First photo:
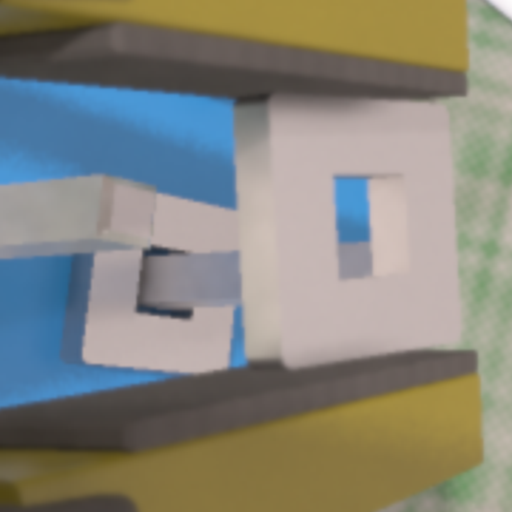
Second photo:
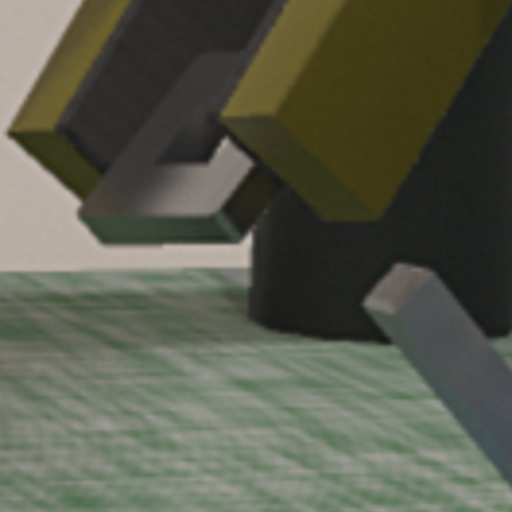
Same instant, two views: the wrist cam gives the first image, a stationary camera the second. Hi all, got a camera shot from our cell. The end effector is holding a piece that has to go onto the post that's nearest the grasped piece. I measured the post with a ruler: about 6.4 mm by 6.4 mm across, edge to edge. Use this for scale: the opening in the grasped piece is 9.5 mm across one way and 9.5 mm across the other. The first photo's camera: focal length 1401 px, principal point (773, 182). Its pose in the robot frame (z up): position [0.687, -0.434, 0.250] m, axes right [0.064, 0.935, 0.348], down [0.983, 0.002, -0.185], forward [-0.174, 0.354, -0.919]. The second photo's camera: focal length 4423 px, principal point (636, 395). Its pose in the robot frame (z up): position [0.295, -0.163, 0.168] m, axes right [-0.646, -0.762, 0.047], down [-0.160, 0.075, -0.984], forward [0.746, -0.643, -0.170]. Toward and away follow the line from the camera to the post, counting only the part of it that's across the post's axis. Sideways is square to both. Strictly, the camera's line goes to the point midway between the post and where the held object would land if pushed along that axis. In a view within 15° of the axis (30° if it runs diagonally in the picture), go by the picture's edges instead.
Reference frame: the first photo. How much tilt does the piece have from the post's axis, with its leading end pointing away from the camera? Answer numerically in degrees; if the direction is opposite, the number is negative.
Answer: 0

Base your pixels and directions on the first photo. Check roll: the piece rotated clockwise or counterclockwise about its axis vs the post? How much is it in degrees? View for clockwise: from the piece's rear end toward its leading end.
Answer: 11 degrees counterclockwise

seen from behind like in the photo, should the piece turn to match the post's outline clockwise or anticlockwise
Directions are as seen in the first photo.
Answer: clockwise

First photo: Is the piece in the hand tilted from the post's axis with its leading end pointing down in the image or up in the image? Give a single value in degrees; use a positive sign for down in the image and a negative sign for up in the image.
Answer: 0

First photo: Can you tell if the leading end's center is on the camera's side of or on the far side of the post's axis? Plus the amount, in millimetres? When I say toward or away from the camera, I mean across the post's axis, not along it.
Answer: 4 mm to the far side

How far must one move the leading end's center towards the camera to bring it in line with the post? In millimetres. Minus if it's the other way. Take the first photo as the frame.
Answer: 4
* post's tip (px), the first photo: (132, 211)
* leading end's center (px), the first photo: (335, 228)
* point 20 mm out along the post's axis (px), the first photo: (282, 198)
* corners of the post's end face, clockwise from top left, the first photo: (115, 183), (155, 192), (149, 238), (109, 230)
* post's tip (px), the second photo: (393, 283)
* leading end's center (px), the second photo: (232, 163)
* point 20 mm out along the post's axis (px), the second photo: (286, 150)
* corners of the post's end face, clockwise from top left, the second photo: (396, 264), (419, 270), (391, 302), (367, 296)
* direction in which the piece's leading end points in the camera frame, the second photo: [0.53, 0.68, 0.52]
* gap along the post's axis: 22 mm
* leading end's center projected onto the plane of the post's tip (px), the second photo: (353, 312)
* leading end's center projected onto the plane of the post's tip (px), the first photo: (169, 241)

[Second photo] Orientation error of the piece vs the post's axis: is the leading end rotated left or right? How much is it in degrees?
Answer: 0 degrees

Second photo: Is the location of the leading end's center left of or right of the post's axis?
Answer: left

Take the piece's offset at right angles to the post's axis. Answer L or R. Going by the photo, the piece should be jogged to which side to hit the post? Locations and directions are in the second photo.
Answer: R
